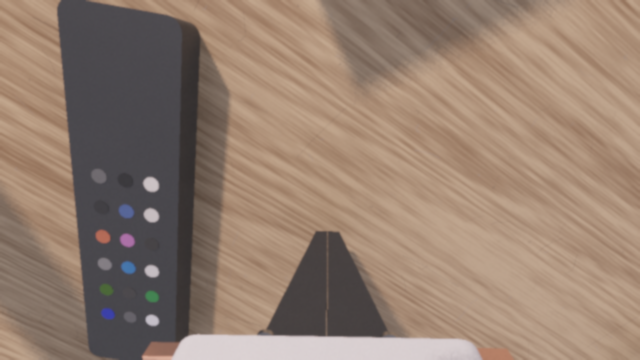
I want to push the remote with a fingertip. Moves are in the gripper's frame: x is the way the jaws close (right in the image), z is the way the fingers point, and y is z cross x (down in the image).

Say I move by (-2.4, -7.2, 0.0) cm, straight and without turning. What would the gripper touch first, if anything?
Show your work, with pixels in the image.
Path of the gripper's tip: (327, 242) to (273, 96)
Height above the table: 1.3 cm to 1.3 cm
Nothing is in the way.
Answer: Nothing
